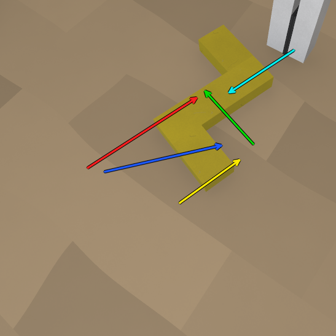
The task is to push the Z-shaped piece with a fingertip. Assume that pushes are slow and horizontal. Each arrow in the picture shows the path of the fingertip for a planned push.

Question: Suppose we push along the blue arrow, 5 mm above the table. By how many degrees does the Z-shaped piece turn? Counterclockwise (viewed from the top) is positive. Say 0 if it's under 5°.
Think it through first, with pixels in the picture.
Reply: The push goes from (104, 171) to (220, 145).
In the picture, it goes mostly right.
The center of mass is at (215, 102).
The push's line passes below the center of mass.
Pushing right, below the center of mass, turns it counterclockwise.
Answer: 26
